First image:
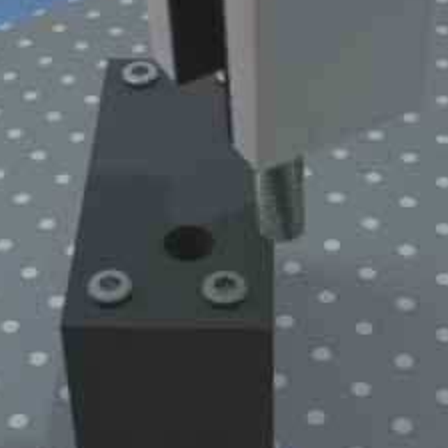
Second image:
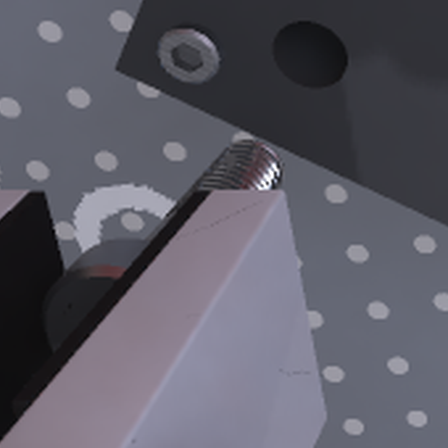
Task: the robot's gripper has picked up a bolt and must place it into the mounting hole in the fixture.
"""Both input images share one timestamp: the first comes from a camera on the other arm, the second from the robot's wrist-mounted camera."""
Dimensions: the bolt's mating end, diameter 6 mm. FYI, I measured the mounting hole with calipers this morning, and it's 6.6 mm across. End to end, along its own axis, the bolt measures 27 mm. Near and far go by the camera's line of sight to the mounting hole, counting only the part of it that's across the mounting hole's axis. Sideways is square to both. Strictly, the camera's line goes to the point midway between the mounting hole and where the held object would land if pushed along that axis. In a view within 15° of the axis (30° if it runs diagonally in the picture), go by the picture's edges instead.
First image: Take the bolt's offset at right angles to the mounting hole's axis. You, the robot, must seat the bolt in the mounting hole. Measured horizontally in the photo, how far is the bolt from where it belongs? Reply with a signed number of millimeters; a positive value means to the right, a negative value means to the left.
+12 mm

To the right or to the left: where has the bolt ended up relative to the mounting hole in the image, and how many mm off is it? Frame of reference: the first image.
To the right, 12 mm

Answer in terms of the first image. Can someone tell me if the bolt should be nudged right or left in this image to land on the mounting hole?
It should be nudged left.
